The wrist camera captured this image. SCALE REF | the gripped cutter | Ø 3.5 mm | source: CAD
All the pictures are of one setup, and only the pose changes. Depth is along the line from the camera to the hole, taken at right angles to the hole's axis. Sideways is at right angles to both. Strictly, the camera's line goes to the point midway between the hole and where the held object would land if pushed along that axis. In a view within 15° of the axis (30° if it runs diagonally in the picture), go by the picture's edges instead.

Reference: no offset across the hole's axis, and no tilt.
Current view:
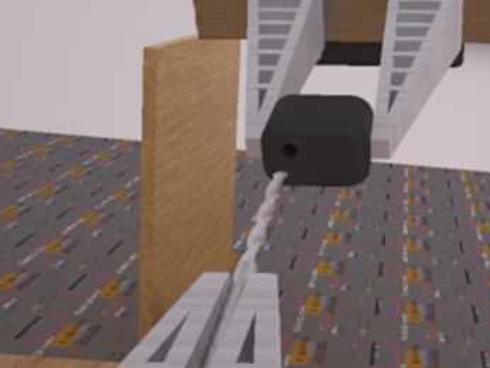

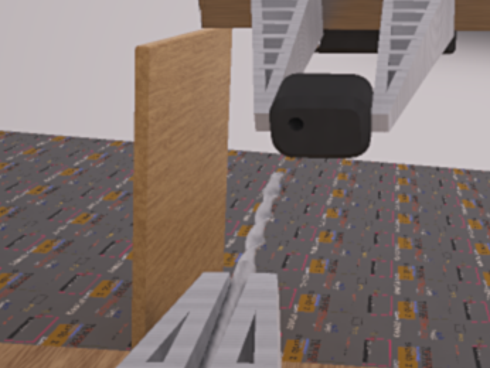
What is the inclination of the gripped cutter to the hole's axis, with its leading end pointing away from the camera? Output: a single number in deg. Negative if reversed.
0
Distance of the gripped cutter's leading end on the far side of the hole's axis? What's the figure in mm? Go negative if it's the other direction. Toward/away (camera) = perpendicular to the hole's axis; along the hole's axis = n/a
-0.1
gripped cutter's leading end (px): (278, 175)
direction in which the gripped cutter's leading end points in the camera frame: [-0.01, -0.45, 0.89]

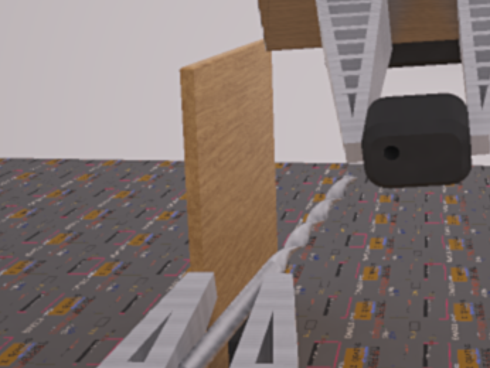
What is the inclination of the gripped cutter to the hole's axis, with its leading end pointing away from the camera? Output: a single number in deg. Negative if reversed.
-4
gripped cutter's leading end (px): (350, 177)
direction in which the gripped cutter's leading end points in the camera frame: [0.31, -0.44, 0.84]

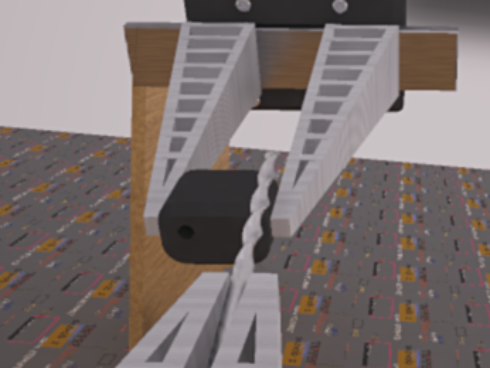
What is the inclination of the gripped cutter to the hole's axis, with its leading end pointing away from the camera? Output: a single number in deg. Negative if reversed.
-6
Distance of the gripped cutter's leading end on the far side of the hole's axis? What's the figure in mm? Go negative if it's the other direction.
-28.6
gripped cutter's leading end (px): (272, 153)
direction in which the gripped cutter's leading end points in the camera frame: [-0.02, -0.58, 0.82]

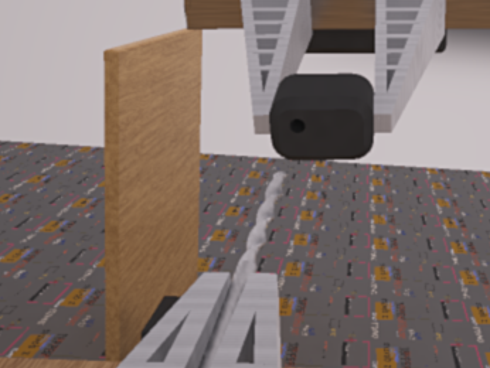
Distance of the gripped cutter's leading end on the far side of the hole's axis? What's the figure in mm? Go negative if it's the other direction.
1.7
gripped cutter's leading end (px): (280, 174)
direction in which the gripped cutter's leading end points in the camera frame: [0.00, -0.46, 0.89]

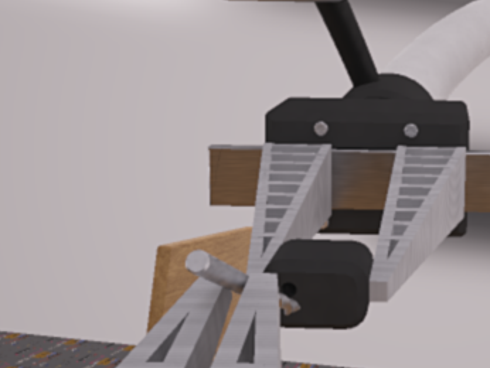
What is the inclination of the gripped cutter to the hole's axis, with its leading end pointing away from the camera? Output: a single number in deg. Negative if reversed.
26
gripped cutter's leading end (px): (292, 308)
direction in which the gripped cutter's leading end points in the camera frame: [0.05, 0.31, 0.95]

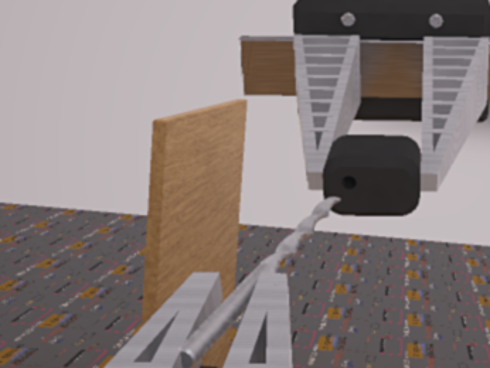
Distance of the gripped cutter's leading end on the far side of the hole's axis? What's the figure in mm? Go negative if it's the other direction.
-7.5
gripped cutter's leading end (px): (332, 200)
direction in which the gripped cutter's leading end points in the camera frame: [0.23, -0.31, 0.92]

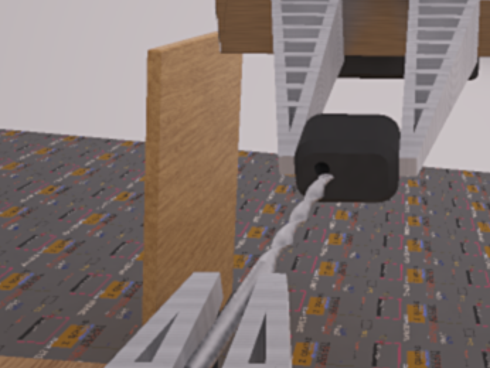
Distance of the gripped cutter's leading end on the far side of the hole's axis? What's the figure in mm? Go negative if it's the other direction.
-7.6
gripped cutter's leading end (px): (326, 177)
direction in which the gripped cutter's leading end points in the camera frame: [0.20, -0.44, 0.87]
